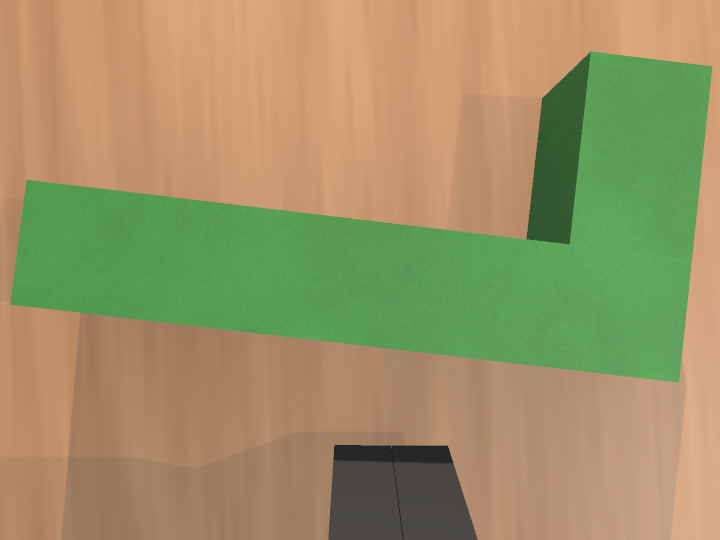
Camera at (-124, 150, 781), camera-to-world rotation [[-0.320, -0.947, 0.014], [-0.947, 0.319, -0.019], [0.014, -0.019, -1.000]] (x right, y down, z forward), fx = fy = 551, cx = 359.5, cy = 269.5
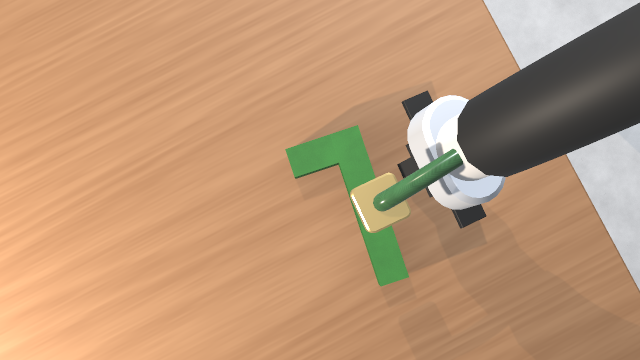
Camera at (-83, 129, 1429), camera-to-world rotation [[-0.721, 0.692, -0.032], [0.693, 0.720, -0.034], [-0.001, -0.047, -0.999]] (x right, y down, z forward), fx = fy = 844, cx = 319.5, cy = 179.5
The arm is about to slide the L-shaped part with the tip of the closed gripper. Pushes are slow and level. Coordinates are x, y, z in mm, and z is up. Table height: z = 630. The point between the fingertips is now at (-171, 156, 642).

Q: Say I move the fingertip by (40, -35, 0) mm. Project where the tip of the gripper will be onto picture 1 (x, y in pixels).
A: (470, 272)

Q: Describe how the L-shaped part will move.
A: It slides, and turns counterclockwise by about 10° (seen from above).
